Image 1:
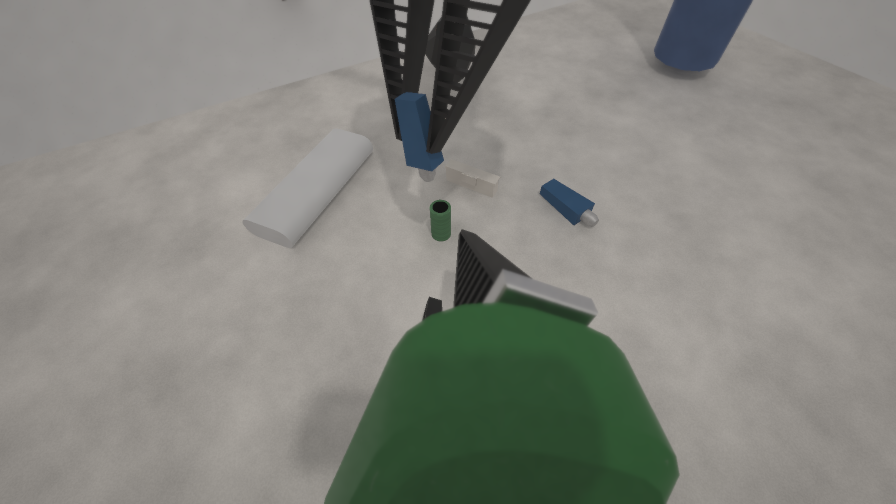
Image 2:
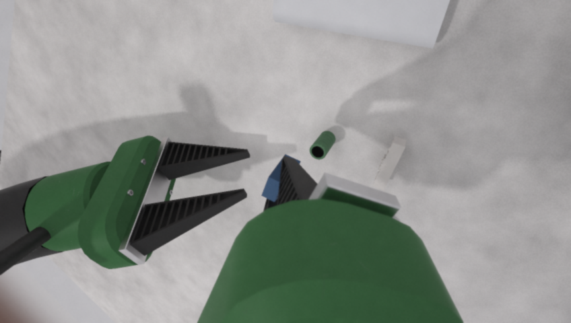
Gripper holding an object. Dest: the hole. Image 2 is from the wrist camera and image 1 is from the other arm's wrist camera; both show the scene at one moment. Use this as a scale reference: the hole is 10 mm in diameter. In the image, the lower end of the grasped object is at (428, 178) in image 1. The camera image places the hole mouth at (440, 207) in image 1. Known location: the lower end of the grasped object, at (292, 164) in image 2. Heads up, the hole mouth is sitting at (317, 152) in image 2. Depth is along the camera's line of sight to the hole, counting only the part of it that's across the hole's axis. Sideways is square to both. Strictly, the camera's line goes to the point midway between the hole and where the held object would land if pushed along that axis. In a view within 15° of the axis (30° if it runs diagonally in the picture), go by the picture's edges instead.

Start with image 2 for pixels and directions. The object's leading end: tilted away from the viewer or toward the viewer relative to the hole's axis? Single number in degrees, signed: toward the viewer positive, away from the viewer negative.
-13
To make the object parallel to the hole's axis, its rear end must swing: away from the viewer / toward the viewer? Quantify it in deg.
13 deg away
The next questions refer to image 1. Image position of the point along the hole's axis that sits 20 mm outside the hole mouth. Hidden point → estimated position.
(439, 183)
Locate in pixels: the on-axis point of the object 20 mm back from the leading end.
(421, 145)
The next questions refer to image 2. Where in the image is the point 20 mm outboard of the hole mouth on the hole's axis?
(308, 164)
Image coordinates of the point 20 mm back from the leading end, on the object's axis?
(284, 174)
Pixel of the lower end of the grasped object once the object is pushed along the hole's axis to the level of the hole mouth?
(307, 146)
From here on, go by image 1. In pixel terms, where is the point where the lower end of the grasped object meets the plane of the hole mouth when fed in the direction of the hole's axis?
(431, 215)
